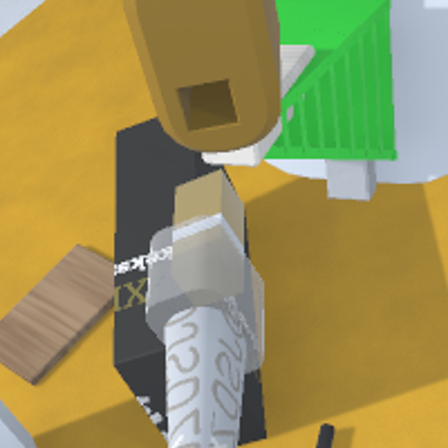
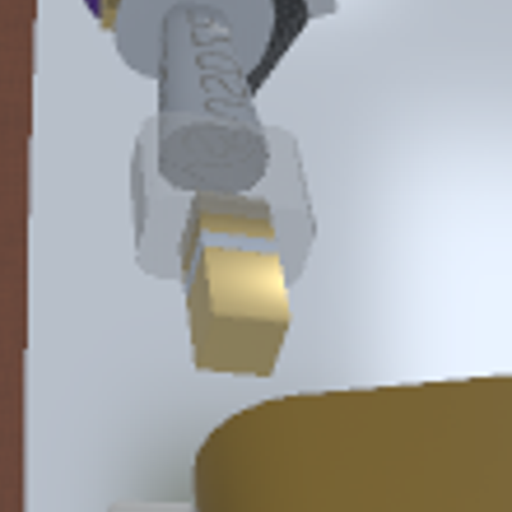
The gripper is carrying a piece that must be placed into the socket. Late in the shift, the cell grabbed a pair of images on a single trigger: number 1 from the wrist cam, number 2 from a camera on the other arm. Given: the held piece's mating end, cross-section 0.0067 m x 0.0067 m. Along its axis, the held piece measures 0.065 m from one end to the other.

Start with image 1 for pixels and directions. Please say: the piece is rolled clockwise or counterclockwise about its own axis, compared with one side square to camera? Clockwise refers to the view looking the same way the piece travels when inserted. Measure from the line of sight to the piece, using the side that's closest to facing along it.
counterclockwise
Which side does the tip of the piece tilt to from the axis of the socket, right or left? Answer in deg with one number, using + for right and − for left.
0
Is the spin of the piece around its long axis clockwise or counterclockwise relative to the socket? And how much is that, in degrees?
counterclockwise, 14°
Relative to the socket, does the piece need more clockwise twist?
Yes.
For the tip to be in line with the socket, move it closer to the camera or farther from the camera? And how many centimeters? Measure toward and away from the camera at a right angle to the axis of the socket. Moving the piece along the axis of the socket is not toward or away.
closer, 0.37 cm
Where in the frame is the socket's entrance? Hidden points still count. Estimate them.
[207, 106]
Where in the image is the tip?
[210, 195]
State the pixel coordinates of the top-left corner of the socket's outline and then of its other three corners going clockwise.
[176, 89], [227, 80], [238, 123], [188, 132]
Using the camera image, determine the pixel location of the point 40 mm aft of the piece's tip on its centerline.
[202, 438]
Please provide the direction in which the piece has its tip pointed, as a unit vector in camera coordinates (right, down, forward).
[0.03, -0.80, 0.60]
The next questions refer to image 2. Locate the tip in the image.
[243, 347]
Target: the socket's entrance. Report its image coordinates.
[311, 462]
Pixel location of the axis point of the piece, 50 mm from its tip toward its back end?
[192, 16]
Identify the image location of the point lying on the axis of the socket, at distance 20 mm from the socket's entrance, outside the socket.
[277, 290]
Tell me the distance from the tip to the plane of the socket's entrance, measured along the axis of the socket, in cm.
1.36 cm
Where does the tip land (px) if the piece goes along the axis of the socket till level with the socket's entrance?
[264, 468]
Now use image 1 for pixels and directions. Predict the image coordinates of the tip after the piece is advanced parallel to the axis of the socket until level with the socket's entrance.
[212, 129]
